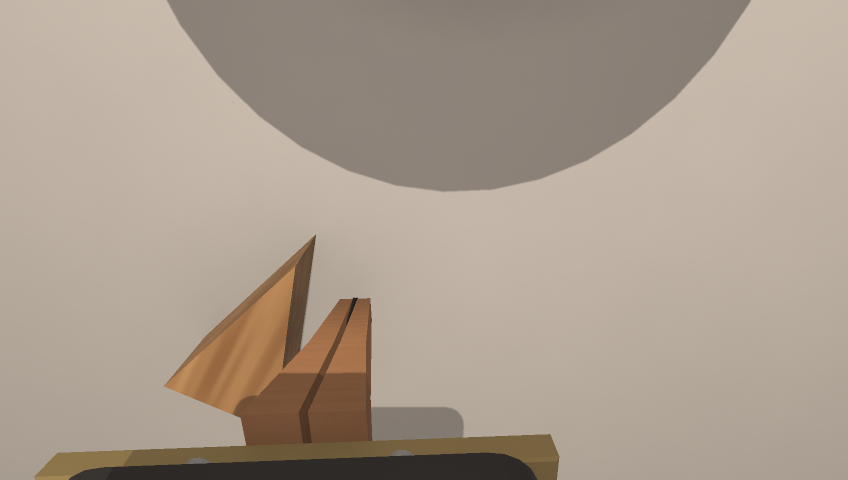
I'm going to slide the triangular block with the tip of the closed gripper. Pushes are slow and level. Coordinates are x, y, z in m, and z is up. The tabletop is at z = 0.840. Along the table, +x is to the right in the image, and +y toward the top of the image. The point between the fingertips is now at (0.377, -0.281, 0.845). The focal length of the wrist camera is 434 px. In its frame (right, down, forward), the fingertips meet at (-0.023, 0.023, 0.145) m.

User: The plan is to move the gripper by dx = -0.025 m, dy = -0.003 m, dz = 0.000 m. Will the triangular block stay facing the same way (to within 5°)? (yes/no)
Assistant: no

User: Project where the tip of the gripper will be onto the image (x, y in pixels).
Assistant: (280, 317)

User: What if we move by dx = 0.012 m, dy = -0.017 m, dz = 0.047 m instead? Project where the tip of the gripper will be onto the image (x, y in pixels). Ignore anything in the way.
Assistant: (385, 462)
